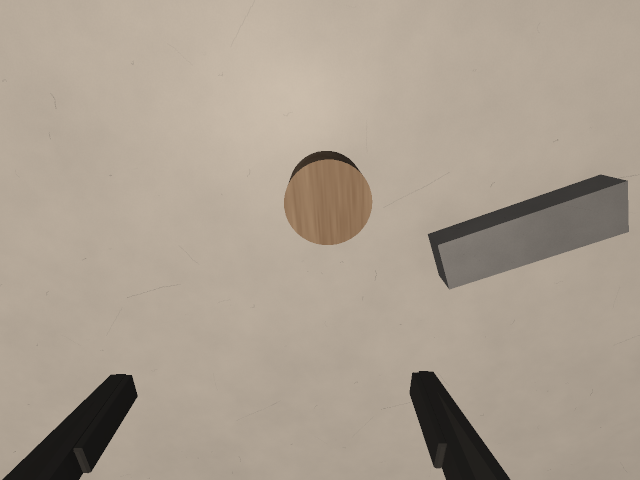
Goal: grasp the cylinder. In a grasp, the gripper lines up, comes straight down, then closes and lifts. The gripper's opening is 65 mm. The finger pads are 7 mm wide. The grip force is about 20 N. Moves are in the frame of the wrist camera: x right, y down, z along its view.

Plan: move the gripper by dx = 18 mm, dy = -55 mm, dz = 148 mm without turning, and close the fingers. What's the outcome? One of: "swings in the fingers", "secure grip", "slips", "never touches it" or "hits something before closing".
secure grip

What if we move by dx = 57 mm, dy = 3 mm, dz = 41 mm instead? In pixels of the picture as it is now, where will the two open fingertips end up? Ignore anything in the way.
(357, 342) and (535, 341)

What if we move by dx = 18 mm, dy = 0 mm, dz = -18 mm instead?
(179, 429) and (537, 425)
